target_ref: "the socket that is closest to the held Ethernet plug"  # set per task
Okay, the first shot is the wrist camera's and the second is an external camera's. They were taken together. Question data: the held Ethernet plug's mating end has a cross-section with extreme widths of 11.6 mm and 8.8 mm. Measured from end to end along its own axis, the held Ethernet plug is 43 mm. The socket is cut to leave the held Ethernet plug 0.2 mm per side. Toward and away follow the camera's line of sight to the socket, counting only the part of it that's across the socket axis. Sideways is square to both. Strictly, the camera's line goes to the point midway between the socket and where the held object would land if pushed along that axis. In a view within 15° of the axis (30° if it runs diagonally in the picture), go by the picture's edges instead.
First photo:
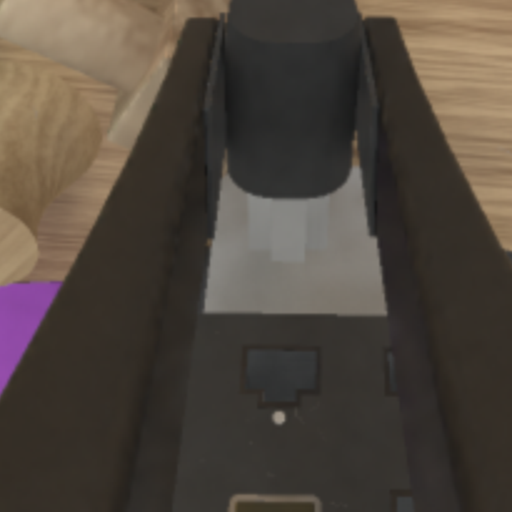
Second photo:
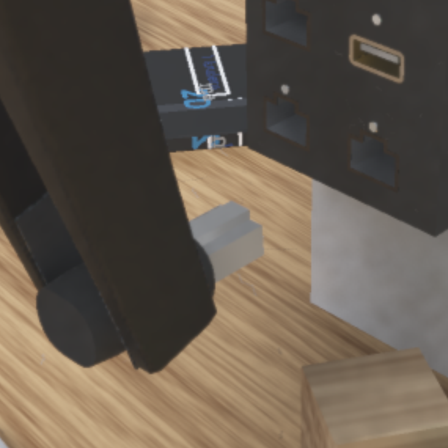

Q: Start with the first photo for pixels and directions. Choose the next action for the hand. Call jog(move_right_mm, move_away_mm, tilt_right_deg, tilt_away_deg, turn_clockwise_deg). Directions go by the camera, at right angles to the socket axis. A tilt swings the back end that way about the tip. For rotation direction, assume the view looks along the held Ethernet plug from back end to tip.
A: jog(-1.3, 0.1, -1, -2, 2)
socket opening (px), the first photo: (281,369)
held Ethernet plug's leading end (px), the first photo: (287,232)
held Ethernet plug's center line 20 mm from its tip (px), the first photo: (290,136)
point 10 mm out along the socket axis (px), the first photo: (280,335)
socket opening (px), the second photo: (372,162)
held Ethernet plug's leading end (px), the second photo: (242,228)
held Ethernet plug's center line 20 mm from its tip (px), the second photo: (163,273)
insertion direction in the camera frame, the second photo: [0.70, -0.36, 0.62]
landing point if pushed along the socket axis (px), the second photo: (367,160)
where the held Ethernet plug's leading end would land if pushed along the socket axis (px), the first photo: (288,369)
